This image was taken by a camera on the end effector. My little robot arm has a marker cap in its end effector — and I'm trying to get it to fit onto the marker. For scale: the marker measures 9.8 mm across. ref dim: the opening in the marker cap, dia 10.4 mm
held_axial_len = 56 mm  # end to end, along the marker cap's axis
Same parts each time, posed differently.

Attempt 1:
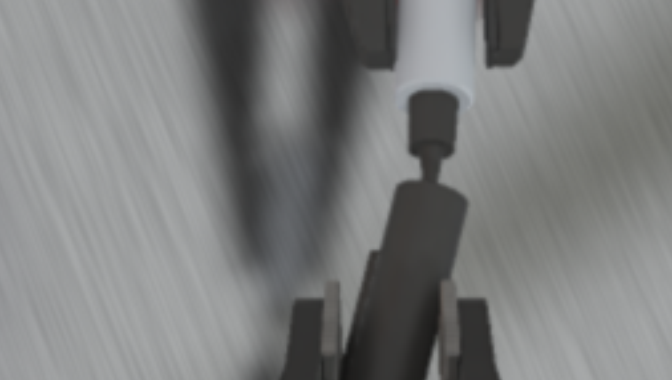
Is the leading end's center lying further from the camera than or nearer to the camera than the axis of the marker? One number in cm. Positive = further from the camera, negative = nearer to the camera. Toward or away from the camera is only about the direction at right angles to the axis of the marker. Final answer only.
-0.24
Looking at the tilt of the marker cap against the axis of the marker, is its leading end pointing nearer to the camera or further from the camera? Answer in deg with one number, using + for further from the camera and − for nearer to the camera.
-3
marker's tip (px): (429, 183)

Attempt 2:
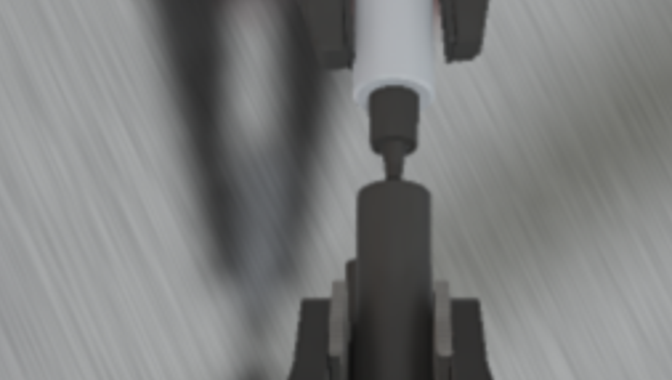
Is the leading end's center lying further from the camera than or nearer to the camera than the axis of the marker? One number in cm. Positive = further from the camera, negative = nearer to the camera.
0.00
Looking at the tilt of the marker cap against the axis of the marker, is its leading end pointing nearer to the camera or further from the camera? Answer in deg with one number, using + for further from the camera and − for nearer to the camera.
0
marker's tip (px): (393, 179)
